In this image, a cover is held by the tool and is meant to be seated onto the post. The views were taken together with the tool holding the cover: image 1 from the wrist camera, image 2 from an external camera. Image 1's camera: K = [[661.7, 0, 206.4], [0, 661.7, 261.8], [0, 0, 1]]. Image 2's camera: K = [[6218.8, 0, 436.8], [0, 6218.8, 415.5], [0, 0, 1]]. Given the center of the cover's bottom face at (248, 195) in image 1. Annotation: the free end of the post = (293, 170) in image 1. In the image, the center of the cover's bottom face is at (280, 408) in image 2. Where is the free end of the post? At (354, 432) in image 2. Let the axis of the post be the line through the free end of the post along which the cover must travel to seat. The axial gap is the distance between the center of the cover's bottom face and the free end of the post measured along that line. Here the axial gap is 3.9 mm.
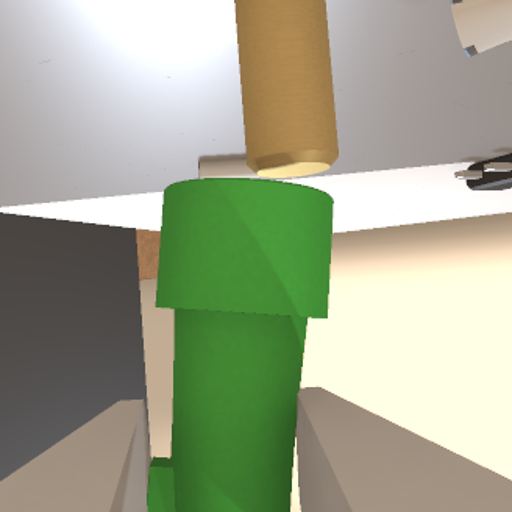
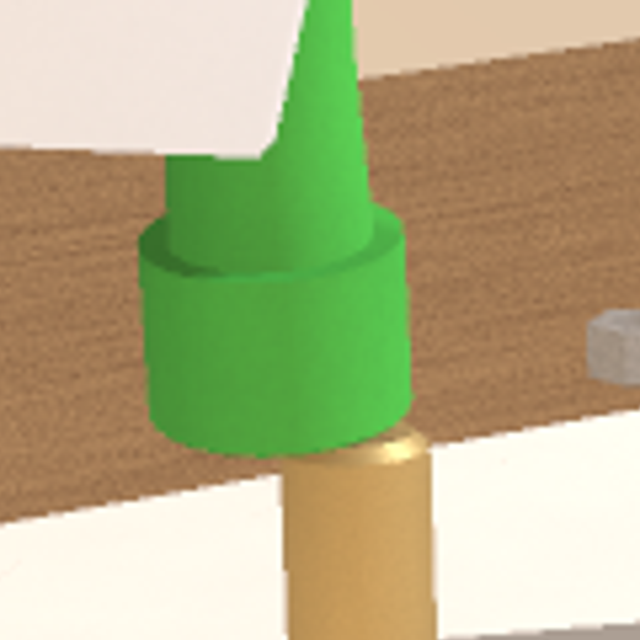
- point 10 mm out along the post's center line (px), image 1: (299, 244)
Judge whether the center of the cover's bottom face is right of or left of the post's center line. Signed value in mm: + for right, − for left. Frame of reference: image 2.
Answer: -5.8
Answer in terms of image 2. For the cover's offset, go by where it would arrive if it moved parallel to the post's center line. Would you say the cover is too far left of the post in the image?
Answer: Yes
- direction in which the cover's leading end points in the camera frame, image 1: [0.07, -0.99, 0.08]
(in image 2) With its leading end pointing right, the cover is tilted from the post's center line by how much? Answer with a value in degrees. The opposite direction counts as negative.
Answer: 1
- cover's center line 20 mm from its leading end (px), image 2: (266, 172)
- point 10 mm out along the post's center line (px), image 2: (349, 311)
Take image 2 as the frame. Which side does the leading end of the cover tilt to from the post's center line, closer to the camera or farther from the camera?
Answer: farther
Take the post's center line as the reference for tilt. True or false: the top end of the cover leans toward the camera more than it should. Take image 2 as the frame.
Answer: True
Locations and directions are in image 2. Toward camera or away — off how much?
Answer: 6.8 mm toward the camera.
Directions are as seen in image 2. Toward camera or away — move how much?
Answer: 6.8 mm away from the camera.
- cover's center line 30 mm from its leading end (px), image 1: (232, 440)
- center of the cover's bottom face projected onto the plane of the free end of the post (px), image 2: (282, 455)
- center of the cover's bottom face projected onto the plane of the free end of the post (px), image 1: (245, 164)
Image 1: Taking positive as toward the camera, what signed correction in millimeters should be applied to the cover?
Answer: -6.6 mm
